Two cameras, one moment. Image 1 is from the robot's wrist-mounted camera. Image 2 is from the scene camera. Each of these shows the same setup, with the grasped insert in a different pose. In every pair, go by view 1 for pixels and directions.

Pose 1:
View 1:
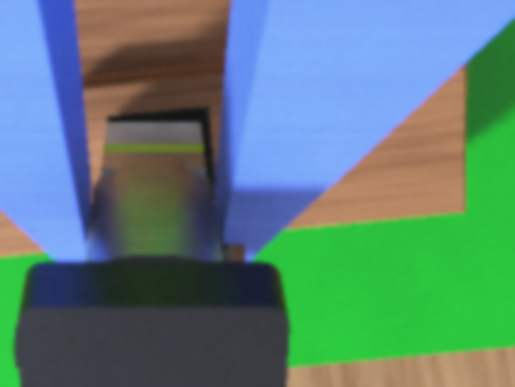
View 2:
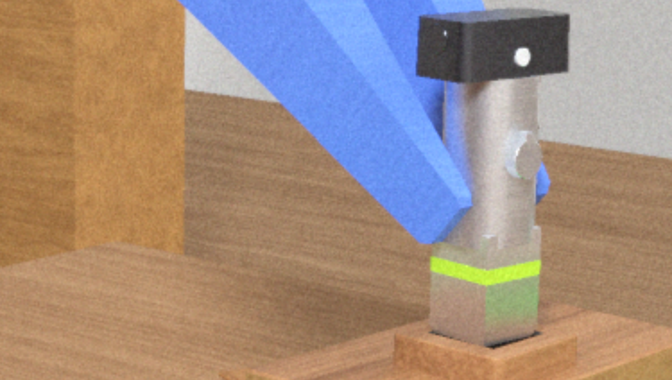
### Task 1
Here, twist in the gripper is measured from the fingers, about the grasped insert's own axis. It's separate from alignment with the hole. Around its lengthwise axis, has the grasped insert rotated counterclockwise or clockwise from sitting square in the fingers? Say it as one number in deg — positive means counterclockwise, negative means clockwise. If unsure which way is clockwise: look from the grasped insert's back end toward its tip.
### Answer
0.0

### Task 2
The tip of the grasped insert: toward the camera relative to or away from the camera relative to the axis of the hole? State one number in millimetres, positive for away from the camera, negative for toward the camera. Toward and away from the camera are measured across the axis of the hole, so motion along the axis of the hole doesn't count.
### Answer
+0.6

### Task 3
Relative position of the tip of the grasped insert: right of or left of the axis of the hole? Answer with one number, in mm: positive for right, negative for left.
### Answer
-1.8

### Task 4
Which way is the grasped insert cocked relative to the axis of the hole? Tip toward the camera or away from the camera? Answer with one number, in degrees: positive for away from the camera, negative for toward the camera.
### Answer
-0.1
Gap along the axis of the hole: 0.2 mm

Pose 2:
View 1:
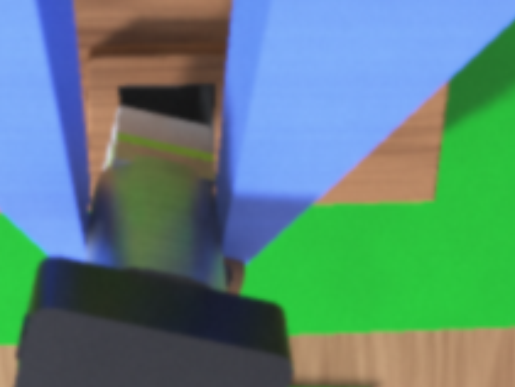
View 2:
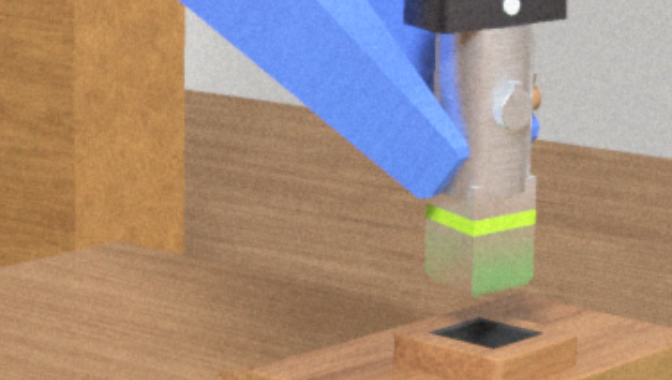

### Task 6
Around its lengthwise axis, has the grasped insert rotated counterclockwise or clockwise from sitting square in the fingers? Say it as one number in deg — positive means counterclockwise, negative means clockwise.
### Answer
-14.0

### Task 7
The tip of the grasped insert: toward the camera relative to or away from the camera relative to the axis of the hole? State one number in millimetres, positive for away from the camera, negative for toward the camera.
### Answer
-0.7

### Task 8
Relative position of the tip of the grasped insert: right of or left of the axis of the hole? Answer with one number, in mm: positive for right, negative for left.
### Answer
-3.4

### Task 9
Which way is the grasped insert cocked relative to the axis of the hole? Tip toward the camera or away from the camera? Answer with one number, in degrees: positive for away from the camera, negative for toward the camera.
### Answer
-1.5
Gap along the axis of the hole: 12.3 mm

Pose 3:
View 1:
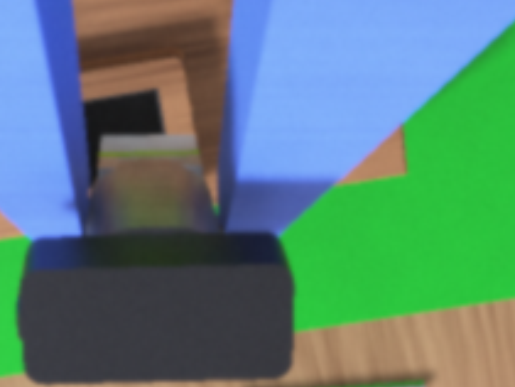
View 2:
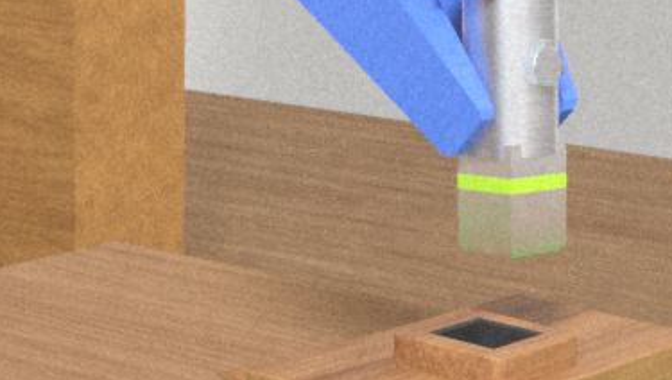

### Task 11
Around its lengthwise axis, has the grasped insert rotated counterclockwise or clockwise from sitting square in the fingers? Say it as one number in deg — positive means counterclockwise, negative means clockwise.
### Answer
+1.0

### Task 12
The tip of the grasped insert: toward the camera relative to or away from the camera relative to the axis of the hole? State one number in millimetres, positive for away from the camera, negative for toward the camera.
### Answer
+1.1

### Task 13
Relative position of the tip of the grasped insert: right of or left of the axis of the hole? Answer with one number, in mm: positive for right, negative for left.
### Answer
+5.8

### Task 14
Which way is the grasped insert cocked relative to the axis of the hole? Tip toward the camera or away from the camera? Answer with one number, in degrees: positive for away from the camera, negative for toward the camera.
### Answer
+5.1
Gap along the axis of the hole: 18.4 mm

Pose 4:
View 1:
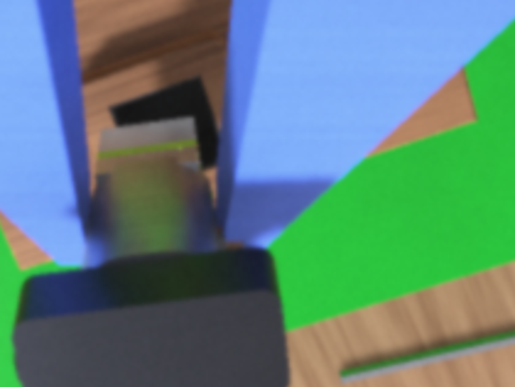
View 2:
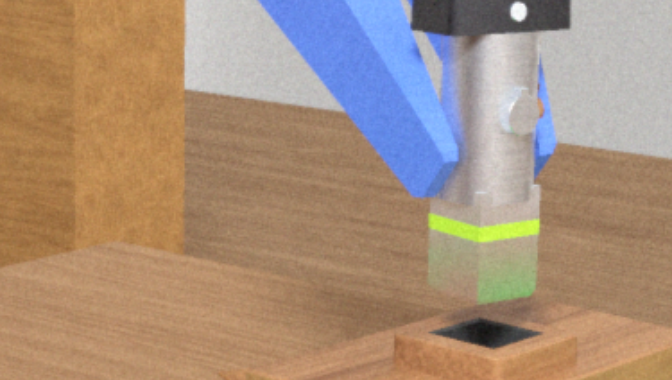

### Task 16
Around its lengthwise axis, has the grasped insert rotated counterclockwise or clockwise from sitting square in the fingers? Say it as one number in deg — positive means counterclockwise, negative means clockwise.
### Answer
+8.3

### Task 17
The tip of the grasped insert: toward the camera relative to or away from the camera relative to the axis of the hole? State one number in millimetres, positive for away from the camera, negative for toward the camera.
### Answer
+2.2

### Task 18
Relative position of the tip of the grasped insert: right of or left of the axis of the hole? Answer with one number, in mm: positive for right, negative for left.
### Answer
-3.2

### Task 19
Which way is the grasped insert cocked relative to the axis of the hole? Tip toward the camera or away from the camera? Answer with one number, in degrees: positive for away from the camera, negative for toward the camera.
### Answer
0.0
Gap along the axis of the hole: 10.0 mm
